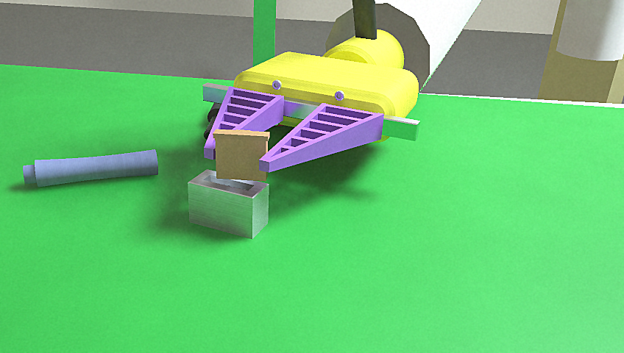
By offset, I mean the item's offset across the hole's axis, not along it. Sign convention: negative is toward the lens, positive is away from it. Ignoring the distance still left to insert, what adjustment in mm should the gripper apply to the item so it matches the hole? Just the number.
2.5
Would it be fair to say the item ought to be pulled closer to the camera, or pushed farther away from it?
pushed
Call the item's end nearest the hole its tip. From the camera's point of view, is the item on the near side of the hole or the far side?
The near side.
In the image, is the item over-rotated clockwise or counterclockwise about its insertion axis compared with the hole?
counterclockwise
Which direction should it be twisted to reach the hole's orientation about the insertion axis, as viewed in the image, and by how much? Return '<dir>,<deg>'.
clockwise,17.6
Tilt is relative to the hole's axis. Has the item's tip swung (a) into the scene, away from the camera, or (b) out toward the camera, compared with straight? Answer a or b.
b
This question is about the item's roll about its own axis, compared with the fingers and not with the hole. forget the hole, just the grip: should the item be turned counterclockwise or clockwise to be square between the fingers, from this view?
clockwise
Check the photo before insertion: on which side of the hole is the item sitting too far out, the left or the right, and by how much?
The right, 5.6 mm
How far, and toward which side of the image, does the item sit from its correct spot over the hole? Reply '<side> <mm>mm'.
right 5.6mm
